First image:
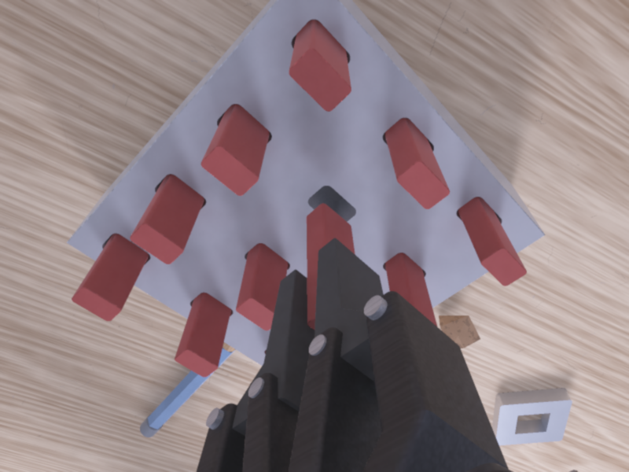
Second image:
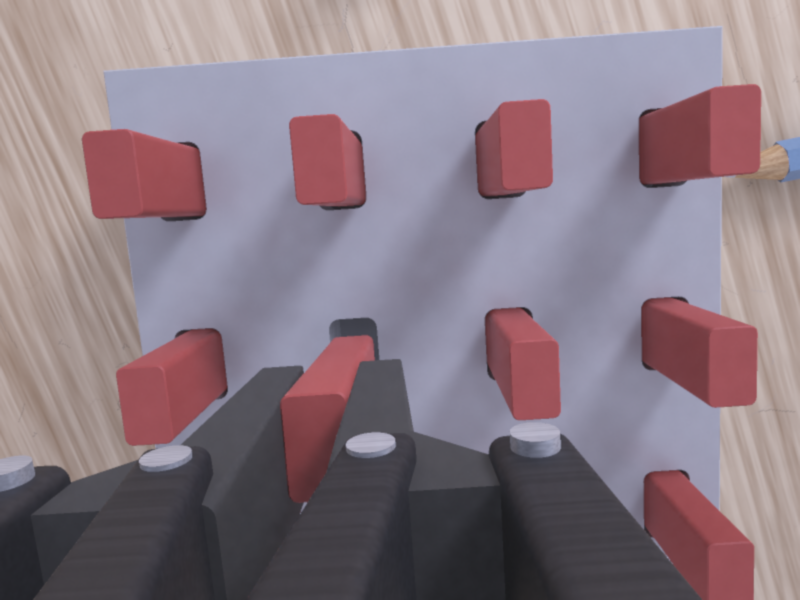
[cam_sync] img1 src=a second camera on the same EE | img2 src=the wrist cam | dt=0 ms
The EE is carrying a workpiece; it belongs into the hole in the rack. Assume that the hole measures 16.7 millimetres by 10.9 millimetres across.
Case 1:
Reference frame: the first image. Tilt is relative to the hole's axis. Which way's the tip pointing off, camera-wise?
Toward the camera.

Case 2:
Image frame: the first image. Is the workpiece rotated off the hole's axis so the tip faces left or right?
Left

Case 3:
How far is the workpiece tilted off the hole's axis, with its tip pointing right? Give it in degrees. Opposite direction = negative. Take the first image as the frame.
-2.0

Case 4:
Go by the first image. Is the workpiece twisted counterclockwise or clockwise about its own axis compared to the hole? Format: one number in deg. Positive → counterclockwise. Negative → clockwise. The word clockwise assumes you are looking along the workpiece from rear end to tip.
0.0

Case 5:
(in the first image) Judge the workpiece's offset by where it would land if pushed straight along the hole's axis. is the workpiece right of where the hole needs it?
no

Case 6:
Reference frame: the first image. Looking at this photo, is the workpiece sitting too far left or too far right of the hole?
It's sitting too far left.
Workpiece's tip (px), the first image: (329, 221)
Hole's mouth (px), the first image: (332, 206)
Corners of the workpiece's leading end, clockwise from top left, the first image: (304, 217), (323, 201), (353, 226), (334, 241)
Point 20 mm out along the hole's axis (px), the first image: (333, 238)
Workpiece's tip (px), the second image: (354, 370)
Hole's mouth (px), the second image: (355, 354)
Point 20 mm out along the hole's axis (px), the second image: (345, 378)
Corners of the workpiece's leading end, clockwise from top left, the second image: (330, 337), (372, 334), (377, 403), (336, 406)
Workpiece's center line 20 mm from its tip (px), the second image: (343, 394)
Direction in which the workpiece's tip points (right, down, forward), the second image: [0.00, -0.10, 1.00]
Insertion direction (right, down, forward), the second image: [0.00, -0.15, 0.99]
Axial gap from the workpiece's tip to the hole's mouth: 10 mm
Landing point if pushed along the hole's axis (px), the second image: (358, 358)
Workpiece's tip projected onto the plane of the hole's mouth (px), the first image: (328, 206)

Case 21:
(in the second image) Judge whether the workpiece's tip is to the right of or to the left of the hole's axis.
Right

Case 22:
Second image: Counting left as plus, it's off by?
-1 mm
